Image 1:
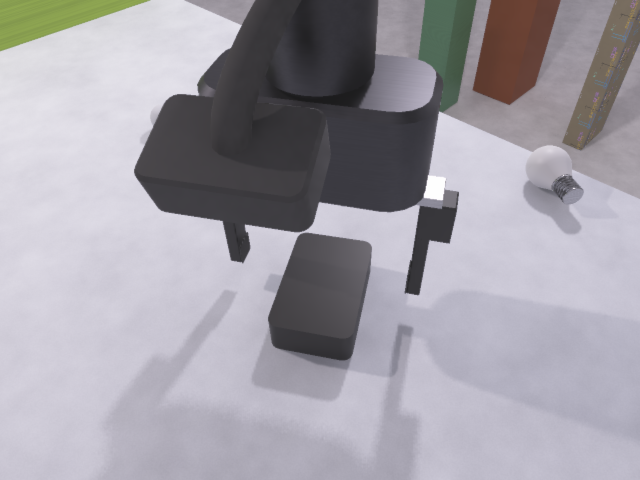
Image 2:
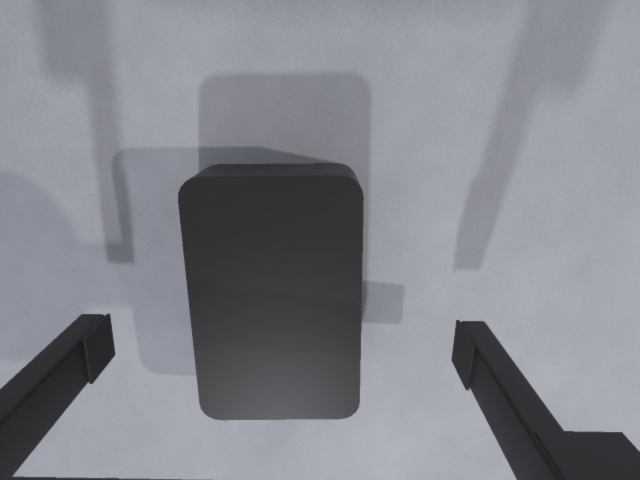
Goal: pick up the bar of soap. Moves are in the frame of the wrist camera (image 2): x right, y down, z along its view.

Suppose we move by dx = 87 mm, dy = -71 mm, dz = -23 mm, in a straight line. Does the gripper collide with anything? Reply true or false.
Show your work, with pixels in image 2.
Path of the gripper's tip: (283, 337) to (601, 89)
Height above the table: 21 mm to 21 mm
After 34 mm, a finger hits the bar of soap at (183, 248).
Answer: true

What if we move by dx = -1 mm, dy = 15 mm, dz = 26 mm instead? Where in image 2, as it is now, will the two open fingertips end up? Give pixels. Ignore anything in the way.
(141, 361) and (429, 366)
